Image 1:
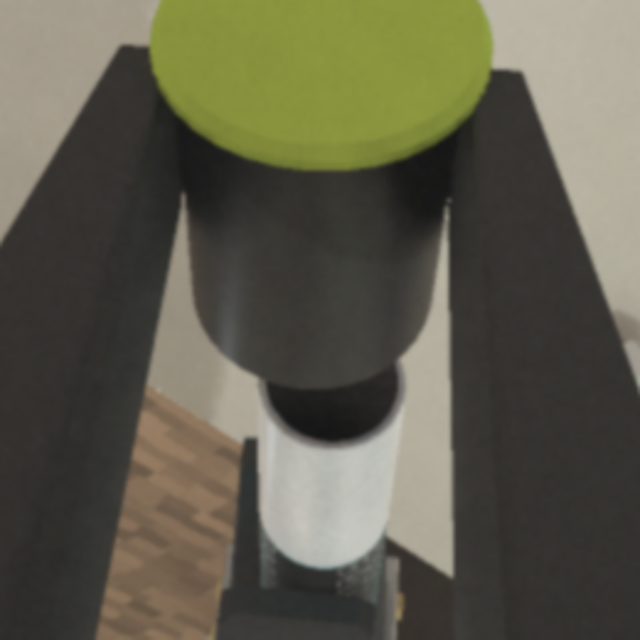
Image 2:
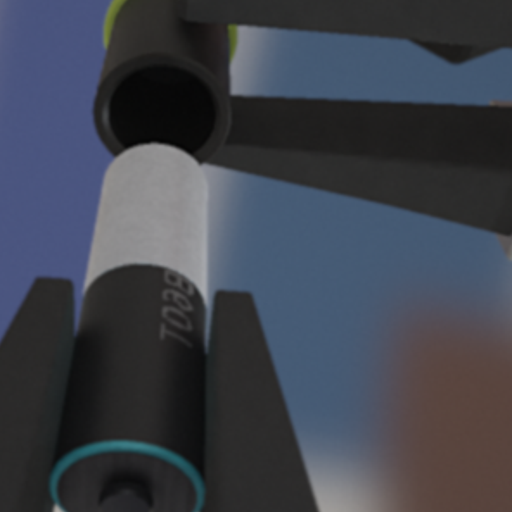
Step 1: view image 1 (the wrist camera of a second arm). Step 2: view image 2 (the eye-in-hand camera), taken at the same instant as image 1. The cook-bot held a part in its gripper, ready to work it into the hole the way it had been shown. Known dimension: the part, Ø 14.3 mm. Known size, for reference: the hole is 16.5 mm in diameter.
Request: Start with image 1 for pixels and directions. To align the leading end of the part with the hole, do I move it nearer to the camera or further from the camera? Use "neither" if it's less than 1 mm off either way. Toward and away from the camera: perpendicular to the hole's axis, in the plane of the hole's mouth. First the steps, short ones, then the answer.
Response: Image 1: tip at (332, 378), hole at (312, 282)
Image 2: tip at (155, 187), hole at (161, 118)
Let g be the gap along the axis, d the offset away from image 1's camera, and s the offset to the right in image 1
s ≈ 2.2 mm
In image 1 it looks 8.9 mm out along the axis: 0.57 g - 0.82 d + 0.02 s = 8.9
In image 2 it looks 0.2 mm across the axis (right is positive): -1.0 d = 0.2
Solving: g = 15.2 mm, d = -0.2 mm
Answer: neither
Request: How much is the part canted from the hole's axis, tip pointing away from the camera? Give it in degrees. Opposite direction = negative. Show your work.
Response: Tip at (332, 378)
30 mm back along its center line: (323, 522)
If it were straight, that would be at (323, 520)
The difference has a component of 2.0 px nearer to the camera
At about 8.75 px/mm, that's 2.0 / 8.75 = 0.2 mm
Its rear end leans asin(0.2 / 30) = 0° that way
Answer: 0
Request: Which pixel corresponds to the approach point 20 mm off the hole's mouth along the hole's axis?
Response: (308, 401)
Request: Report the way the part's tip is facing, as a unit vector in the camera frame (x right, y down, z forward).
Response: [0.04, -0.75, -0.67]
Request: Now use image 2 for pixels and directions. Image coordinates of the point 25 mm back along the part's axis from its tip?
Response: (144, 309)
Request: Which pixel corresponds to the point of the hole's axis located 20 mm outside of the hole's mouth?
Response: (153, 193)
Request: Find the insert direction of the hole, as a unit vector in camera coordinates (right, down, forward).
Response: [0.06, -0.63, 0.77]
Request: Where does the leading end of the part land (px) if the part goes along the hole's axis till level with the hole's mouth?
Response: (161, 131)
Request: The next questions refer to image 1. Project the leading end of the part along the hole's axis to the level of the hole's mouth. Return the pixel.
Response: (338, 285)
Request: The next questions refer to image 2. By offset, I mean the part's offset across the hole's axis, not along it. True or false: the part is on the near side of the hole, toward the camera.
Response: False
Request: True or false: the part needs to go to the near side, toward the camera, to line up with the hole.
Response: True
